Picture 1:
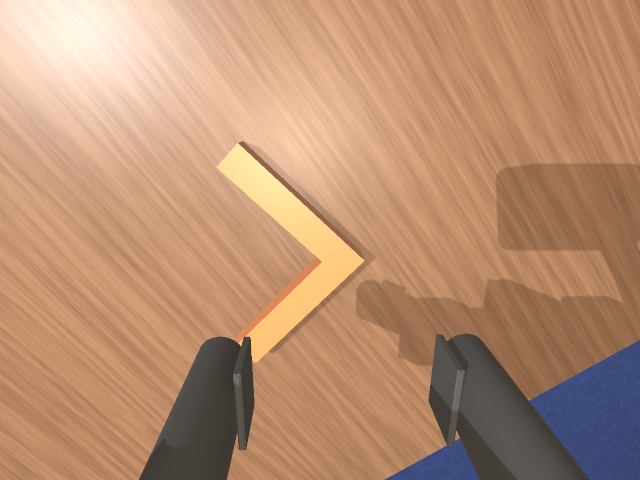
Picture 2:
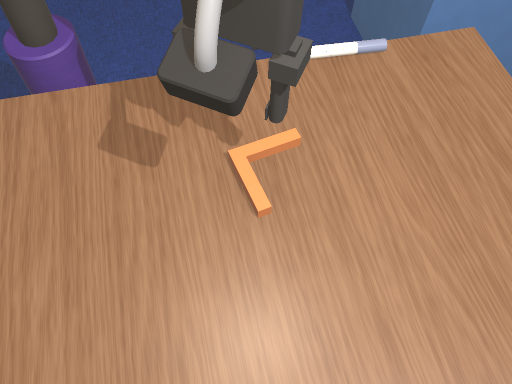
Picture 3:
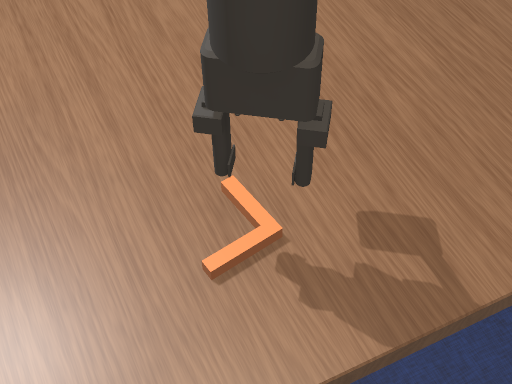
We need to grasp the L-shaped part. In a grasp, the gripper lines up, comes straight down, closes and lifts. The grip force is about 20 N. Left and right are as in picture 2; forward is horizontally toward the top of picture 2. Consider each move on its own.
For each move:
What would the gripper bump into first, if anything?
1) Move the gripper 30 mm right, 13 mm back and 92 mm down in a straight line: The L-shaped part
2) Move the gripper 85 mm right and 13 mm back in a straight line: Nothing
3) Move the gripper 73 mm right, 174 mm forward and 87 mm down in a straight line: The marker
